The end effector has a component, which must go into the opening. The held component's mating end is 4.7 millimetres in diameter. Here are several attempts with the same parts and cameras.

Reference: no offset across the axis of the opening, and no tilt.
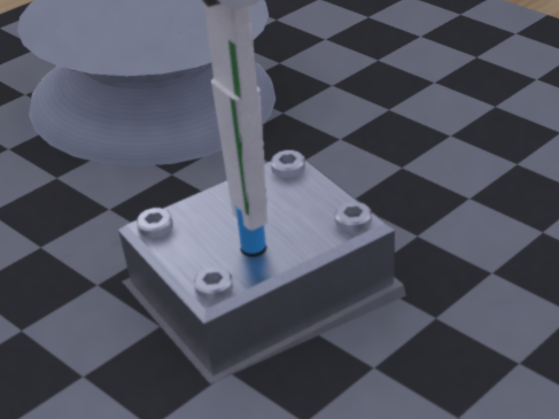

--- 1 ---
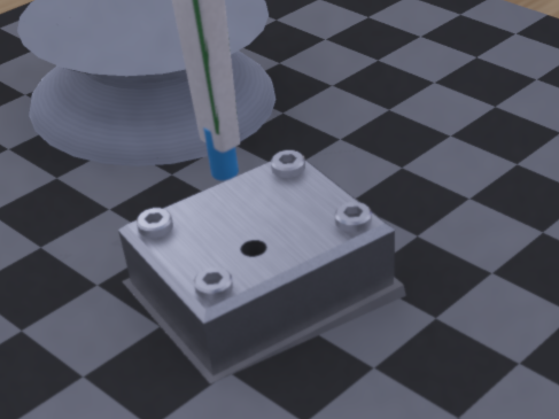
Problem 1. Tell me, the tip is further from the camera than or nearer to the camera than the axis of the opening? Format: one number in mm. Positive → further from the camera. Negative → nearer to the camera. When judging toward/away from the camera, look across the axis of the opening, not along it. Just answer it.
-1
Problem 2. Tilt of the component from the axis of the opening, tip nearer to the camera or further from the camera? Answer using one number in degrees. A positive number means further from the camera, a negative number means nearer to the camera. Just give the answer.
-1
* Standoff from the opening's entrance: 18 mm

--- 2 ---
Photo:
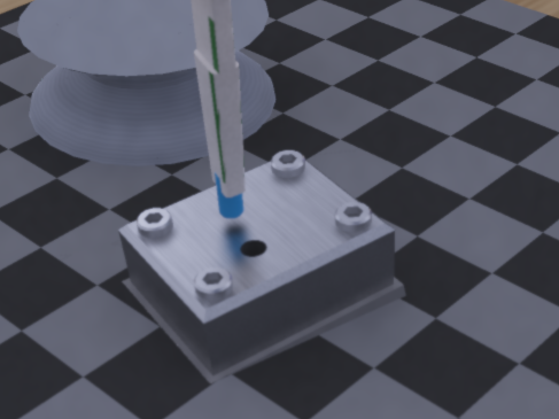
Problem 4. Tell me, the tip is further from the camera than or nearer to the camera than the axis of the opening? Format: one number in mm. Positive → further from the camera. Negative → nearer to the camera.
9
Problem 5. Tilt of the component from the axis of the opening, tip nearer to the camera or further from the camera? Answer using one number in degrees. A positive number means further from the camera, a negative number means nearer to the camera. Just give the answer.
4
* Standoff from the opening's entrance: 2 mm

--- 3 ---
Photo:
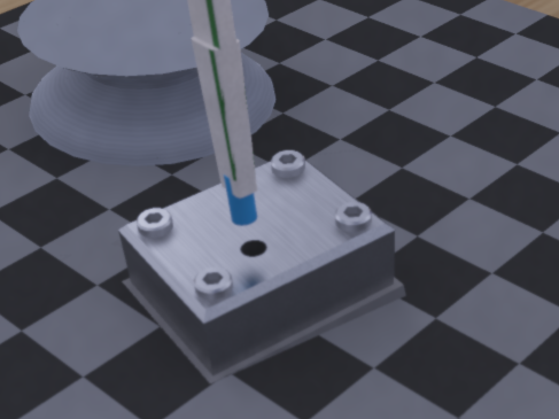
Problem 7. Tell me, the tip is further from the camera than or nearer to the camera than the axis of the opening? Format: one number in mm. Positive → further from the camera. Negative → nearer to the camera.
0
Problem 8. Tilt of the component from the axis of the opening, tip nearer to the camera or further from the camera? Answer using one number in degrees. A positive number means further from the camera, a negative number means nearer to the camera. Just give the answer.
-7
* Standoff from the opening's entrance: 7 mm

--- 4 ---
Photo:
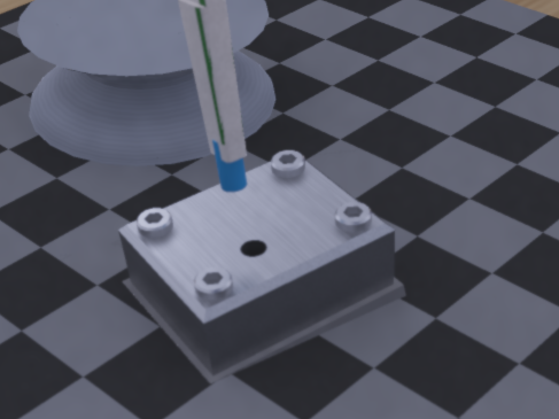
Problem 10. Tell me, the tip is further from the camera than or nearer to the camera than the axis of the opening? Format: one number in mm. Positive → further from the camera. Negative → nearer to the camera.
2
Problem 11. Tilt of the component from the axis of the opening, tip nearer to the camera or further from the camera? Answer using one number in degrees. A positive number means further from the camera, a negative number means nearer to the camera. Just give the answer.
-8
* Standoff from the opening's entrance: 12 mm

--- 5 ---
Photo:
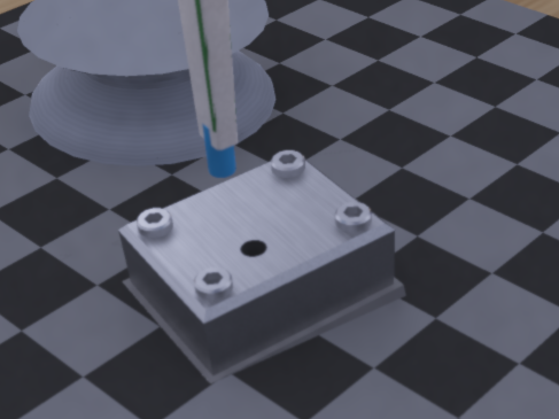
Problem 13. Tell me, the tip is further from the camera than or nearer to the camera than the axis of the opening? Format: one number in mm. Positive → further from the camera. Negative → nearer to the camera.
-2
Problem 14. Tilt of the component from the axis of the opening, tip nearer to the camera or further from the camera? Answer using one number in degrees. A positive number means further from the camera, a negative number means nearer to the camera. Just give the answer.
0
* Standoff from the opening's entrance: 18 mm

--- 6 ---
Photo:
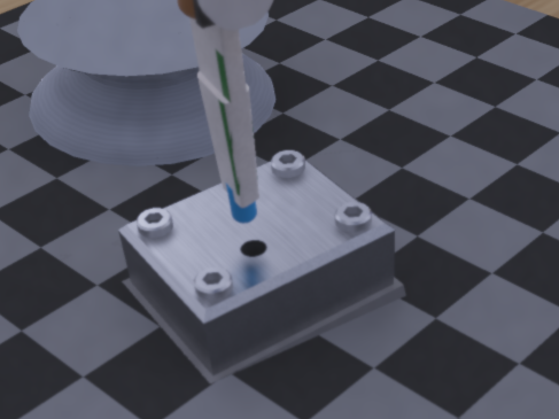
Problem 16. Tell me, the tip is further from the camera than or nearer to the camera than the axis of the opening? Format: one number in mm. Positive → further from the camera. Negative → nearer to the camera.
3
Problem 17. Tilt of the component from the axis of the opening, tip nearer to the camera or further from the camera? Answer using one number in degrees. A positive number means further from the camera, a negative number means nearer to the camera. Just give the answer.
15
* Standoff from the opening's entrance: 6 mm

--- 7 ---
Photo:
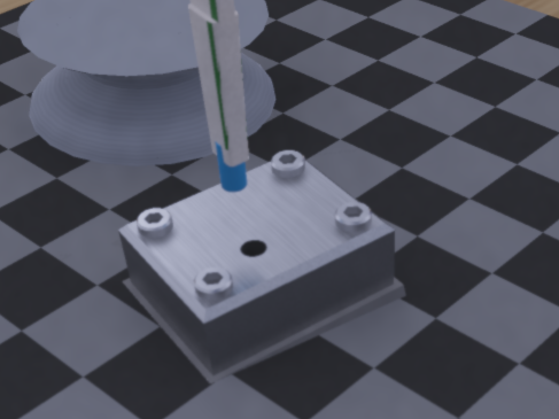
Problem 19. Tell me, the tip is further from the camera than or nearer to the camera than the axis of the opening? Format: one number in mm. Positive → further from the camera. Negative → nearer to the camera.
4
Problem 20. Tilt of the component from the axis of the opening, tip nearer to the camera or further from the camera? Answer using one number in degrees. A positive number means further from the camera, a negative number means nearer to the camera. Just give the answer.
0
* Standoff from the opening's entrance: 11 mm
